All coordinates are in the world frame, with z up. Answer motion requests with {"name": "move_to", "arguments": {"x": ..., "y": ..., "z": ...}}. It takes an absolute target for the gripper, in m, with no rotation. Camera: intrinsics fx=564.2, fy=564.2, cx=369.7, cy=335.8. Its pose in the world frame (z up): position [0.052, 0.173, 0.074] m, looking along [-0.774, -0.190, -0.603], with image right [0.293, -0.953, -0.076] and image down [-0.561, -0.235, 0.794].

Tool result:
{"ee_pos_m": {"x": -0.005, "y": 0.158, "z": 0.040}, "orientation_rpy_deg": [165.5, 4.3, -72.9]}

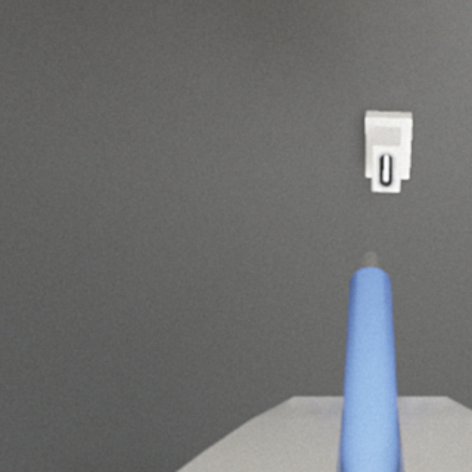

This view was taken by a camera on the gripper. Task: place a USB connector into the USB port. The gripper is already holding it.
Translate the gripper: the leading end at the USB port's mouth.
{"name": "move_to", "arguments": {"x": -0.017, "y": 0.154, "z": -0.004}}

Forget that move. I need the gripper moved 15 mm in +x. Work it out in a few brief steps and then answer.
Now at {"x": -0.005, "y": 0.158, "z": 0.040}
Move by {"x": 0.015, "y": 0.000, "z": 0.000}
x: -0.005 + 0.015 = 0.010
y: 0.158 + 0.000 = 0.158
z: 0.040 + 0.000 = 0.040
Final answer: {"name": "move_to", "arguments": {"x": 0.010, "y": 0.158, "z": 0.040}}
